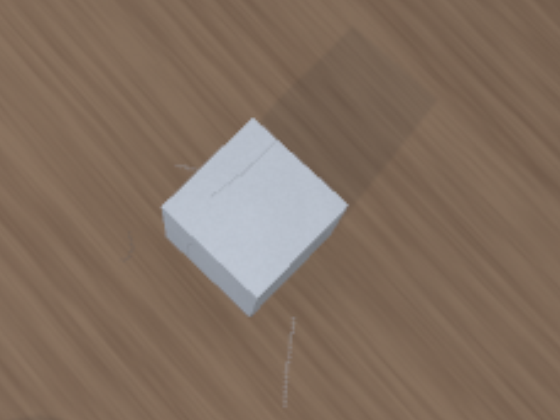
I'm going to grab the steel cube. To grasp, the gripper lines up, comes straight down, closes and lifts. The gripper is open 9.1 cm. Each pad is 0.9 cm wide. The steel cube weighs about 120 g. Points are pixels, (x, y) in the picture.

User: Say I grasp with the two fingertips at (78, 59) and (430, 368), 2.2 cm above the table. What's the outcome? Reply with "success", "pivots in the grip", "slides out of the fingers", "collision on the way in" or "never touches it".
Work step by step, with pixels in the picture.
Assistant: Way in: clear.
The fingers overlap it by 0.3 cm from their tips.
Width at the pads: 2.4 cm
Once gripped, the pads press on it head-on.
Weight: about 120 g
Center of mass: (251, 222), 0.0 cm horizontally from the middle of where it's gripped
The pads can hold that.
Answer: success
